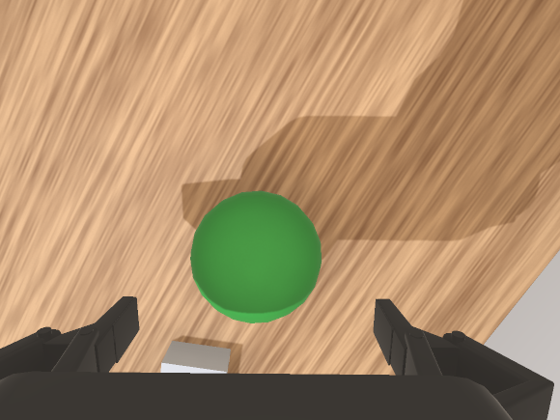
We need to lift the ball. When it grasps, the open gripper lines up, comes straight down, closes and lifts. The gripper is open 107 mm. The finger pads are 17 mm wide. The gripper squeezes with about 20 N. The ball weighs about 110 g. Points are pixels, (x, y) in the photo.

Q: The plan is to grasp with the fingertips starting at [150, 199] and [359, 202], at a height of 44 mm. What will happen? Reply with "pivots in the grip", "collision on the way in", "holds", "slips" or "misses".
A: slips
